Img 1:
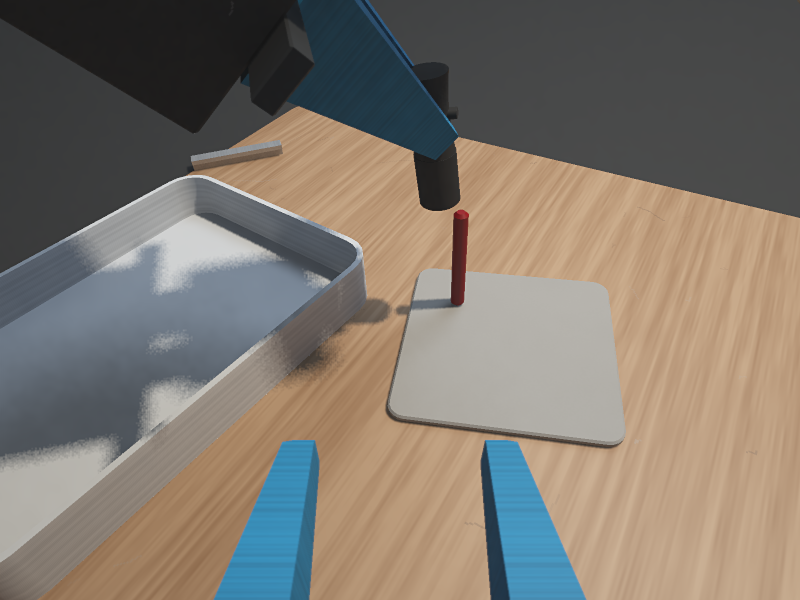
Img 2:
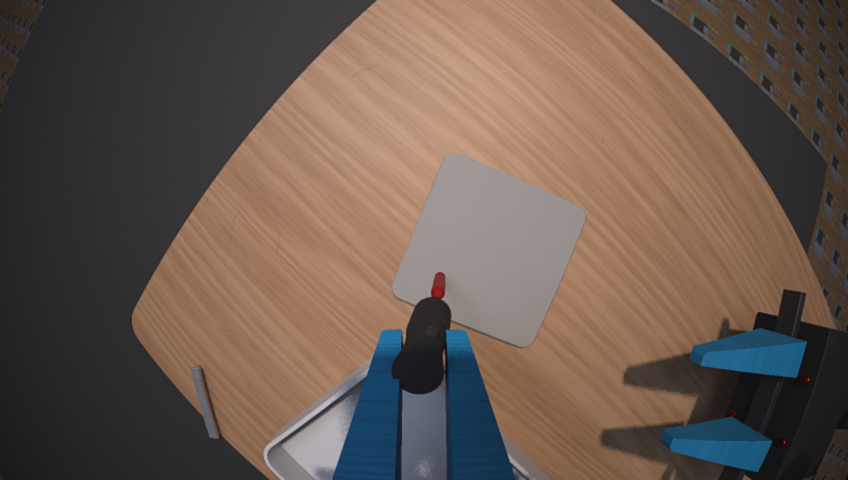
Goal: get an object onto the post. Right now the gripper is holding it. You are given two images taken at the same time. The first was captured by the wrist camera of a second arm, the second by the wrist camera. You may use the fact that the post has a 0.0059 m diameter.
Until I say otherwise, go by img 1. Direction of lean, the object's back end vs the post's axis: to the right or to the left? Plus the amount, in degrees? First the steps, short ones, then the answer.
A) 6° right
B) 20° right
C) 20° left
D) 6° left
Leading end at (440, 200)
30 mm back along its center line: (431, 124)
If it were straight, that would be at (441, 124)
The difference has a component of 9.4 px to the left
At about 2.95 px/mm, that's 9.4 / 2.95 = 3.2 mm
Its back end leans asin(3.2 / 30) = 6° that way, so its leading end points to the right
So: D
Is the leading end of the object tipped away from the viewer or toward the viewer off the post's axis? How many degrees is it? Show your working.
Leading end at (440, 200)
30 mm back along its center line: (431, 124)
If it were straight, that would be at (441, 124)
The difference has a component of 0.5 px away from the viewer
At about 1.36 px/mm, that's 0.5 / 1.36 = 0.4 mm
Its back end leans asin(0.4 / 30) = 1° that way, so its leading end points toward the viewer
So: Toward, 1°
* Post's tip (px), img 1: (461, 212)
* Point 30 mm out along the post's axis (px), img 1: (464, 139)
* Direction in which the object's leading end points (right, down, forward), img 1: [0.14, 0.74, 0.66]
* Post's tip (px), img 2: (437, 293)
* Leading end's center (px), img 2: (432, 315)
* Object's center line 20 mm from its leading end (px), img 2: (427, 334)
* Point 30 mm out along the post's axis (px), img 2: (435, 309)
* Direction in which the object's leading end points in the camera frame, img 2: [0.10, -0.14, 0.98]
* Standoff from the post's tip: 5.4 mm
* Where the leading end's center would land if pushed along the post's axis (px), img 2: (432, 311)
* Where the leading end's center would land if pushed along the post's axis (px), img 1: (439, 212)
